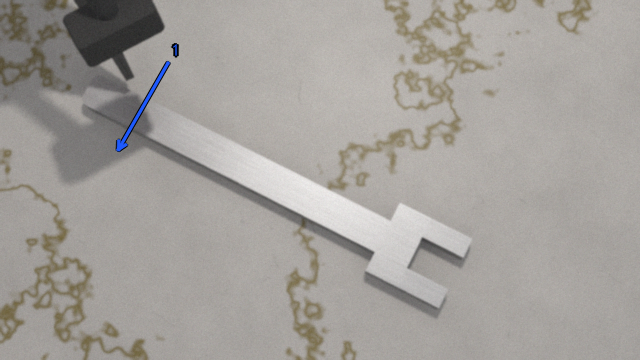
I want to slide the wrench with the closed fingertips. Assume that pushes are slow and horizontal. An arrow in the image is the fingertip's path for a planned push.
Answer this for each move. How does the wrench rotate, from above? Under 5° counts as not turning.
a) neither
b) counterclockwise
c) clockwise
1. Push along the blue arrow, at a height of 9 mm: b
